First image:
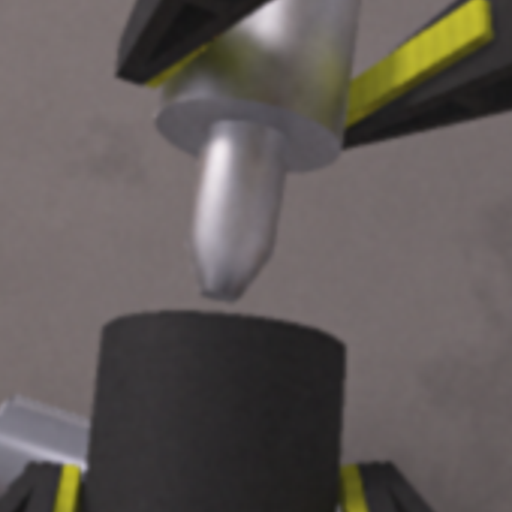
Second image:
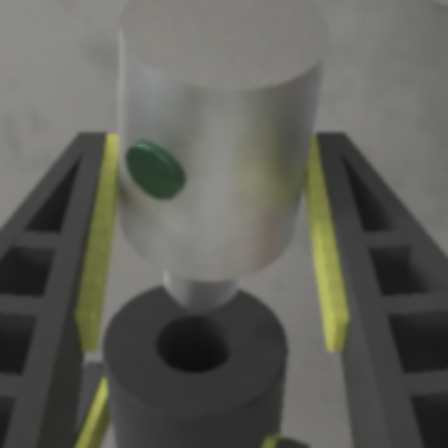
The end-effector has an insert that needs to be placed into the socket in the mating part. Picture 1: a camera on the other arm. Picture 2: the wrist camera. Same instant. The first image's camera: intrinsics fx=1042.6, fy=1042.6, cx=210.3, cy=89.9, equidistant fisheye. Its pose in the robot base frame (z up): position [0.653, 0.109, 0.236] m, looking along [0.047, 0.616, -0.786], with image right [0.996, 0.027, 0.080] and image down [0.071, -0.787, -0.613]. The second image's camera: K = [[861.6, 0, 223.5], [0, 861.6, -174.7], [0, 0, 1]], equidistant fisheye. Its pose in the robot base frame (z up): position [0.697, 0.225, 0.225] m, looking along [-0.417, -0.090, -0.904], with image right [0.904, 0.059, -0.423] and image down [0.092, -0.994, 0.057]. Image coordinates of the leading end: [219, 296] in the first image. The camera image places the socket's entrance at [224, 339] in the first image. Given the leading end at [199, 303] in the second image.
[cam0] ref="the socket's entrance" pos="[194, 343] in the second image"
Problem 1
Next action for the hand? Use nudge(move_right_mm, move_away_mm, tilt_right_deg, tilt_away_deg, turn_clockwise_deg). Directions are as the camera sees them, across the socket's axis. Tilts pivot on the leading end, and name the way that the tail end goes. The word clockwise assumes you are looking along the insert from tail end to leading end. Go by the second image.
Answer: nudge(-0.8, -2.9, -4, 4, 0)
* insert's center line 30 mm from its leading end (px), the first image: [265, 34]
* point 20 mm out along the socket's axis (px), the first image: [240, 149]
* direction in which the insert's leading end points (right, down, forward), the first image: [-0.18, 0.90, -0.40]
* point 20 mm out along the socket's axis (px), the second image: [191, 238]
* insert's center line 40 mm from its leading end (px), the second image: [221, 57]
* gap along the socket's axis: 5 mm
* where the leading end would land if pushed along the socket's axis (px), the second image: [200, 327]
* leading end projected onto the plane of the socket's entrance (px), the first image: [215, 344]
